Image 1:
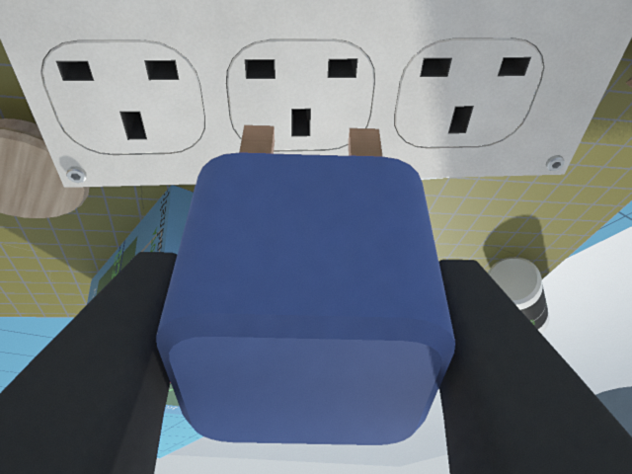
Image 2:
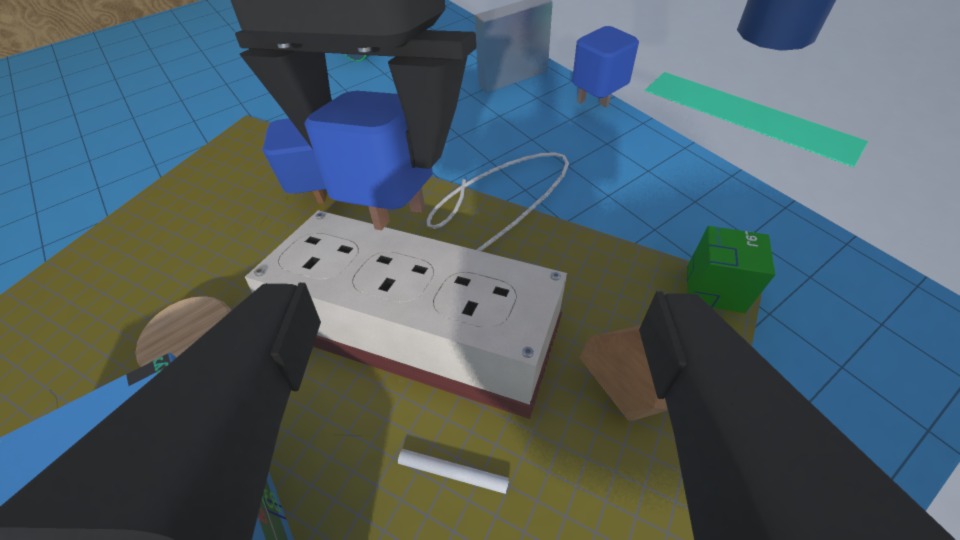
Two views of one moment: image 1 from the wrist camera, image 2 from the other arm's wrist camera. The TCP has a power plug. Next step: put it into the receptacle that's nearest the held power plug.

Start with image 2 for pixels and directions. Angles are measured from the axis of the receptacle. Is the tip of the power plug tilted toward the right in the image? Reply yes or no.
yes

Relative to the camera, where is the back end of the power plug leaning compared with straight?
Away from the camera

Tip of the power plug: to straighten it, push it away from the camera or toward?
Away

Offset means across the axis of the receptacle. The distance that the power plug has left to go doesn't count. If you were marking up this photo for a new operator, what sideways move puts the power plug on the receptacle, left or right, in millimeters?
Left, 2.7 mm

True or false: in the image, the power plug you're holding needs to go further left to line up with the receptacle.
True

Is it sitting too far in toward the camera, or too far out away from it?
Too far out away from it

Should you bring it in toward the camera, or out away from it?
In toward the camera

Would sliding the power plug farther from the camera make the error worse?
Yes
